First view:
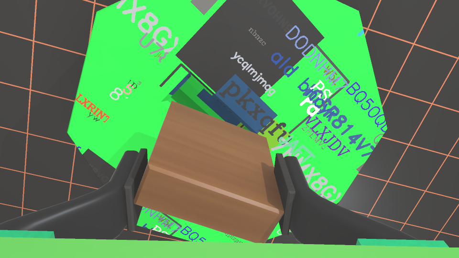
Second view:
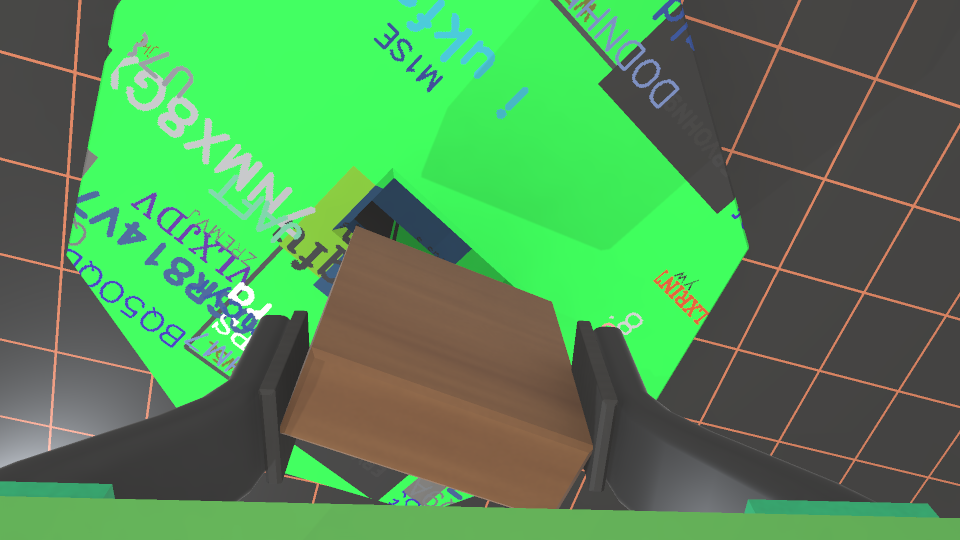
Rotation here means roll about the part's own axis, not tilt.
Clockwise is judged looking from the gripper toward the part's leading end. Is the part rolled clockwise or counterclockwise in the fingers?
clockwise
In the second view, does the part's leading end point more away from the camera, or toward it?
away
